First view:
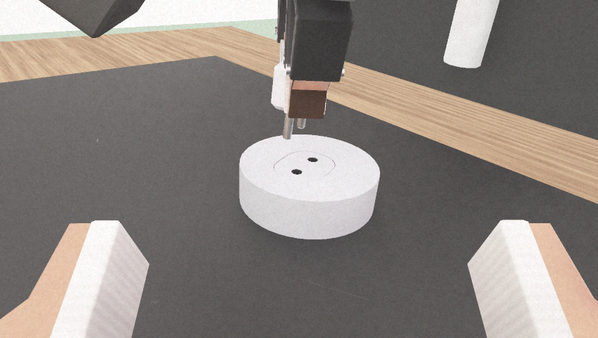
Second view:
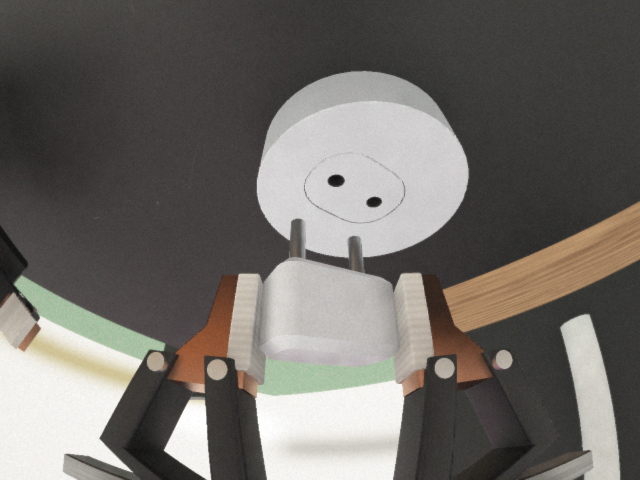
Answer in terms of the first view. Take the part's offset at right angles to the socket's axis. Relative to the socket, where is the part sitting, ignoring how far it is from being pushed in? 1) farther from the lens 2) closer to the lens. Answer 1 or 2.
2
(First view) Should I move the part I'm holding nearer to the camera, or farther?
I should move it farther.
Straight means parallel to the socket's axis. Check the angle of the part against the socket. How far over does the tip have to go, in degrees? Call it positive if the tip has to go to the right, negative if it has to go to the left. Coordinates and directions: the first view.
+3°
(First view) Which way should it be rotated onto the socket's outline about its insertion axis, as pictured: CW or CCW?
CW
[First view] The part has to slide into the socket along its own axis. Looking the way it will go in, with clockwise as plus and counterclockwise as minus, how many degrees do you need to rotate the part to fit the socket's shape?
+8°
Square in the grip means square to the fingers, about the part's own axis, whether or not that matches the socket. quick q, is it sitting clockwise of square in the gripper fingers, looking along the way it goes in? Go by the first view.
yes
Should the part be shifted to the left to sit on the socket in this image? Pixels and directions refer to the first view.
No
